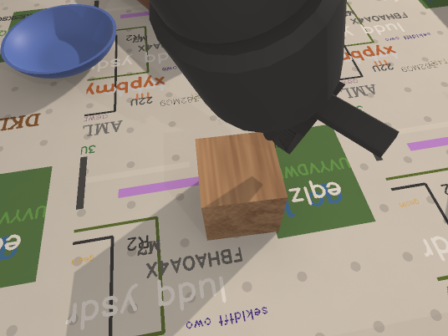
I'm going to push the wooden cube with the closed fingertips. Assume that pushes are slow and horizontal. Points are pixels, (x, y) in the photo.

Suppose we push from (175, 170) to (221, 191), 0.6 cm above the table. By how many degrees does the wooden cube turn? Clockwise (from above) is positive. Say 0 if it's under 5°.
6
